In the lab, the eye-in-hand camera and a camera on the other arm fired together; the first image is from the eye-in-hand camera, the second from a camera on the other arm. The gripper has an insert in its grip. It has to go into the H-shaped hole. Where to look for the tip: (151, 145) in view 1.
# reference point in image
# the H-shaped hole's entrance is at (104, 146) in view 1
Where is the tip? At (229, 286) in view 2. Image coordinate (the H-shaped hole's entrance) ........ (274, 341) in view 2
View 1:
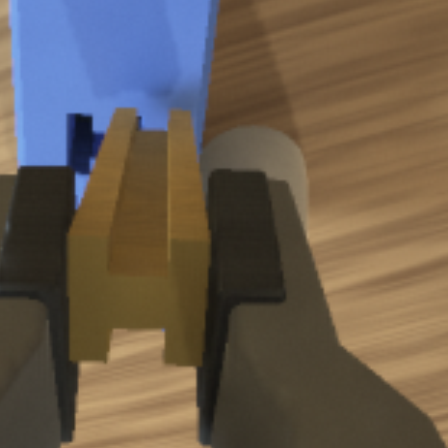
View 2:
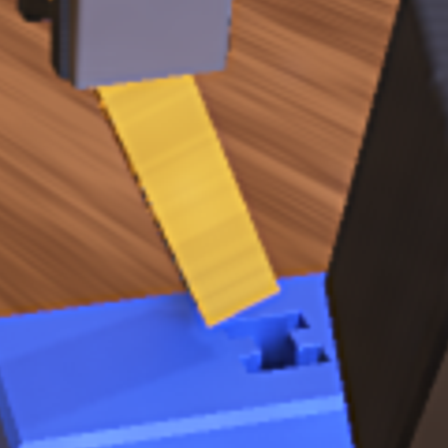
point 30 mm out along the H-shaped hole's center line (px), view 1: (95, 248)
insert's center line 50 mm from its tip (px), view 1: (143, 231)
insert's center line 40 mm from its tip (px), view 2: (156, 120)
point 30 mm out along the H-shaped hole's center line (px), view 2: (289, 198)
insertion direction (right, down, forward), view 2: [0.03, 0.84, 0.54]
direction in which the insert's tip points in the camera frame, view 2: [0.40, 0.70, 0.59]
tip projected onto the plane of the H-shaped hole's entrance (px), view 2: (227, 315)
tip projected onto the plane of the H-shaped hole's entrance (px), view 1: (151, 125)

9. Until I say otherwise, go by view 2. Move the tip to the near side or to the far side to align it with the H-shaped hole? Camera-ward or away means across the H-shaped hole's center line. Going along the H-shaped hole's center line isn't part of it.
near side

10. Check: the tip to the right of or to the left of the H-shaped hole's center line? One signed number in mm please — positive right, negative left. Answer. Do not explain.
-9

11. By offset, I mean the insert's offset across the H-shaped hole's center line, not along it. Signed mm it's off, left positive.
9 mm

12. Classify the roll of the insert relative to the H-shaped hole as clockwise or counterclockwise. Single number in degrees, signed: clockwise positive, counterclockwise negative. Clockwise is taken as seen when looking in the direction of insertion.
-2

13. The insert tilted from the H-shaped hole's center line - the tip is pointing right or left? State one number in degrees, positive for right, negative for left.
20

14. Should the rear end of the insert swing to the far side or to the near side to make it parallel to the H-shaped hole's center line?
far side
